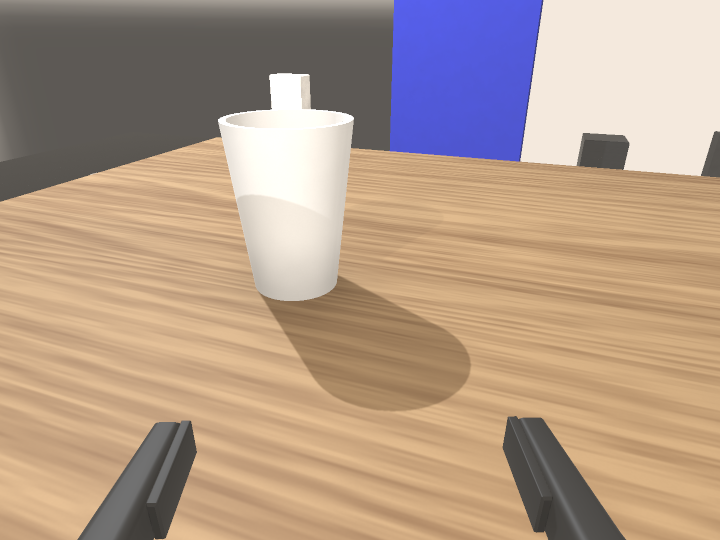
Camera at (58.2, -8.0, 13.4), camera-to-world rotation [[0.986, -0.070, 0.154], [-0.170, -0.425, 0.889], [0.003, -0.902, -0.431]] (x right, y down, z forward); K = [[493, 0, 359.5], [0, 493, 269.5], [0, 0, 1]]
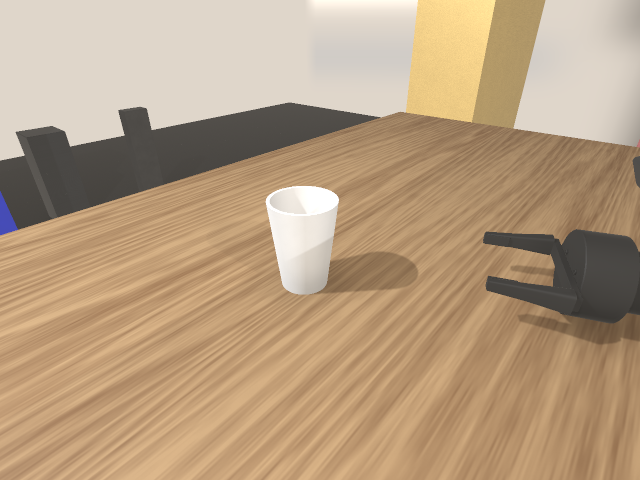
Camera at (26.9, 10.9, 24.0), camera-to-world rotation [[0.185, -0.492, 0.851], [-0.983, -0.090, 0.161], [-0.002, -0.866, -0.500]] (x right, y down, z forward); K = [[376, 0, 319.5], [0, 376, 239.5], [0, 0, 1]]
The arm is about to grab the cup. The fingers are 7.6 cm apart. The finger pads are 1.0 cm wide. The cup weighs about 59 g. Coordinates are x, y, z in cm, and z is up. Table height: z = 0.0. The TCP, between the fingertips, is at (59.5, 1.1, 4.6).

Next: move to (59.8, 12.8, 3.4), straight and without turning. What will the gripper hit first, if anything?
The table

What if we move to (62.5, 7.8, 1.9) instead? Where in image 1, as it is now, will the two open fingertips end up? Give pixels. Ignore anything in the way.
(304, 354) and (494, 352)

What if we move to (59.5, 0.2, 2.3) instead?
(203, 532) and (508, 527)

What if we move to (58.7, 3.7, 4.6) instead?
(177, 374) and (440, 371)

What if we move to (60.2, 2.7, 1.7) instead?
(238, 465) and (489, 462)

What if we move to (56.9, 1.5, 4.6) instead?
(82, 438) and (396, 433)

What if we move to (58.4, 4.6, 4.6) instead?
(171, 355) and (421, 352)

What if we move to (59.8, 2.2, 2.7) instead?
(219, 456) and (488, 452)

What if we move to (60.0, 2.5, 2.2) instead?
(231, 460) and (490, 456)
